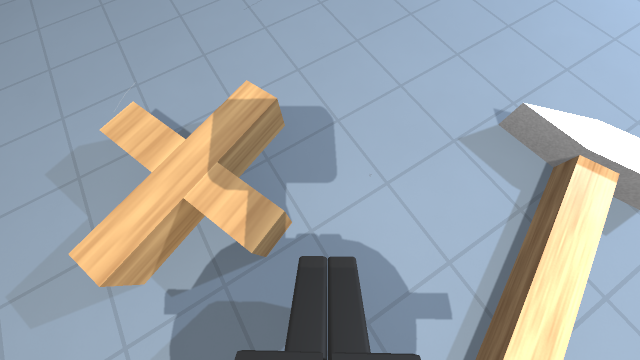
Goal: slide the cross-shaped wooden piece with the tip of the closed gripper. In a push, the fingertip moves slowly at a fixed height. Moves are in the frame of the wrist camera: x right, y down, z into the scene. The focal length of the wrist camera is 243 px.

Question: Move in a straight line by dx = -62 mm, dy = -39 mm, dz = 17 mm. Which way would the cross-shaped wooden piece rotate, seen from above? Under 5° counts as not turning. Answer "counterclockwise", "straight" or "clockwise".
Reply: straight
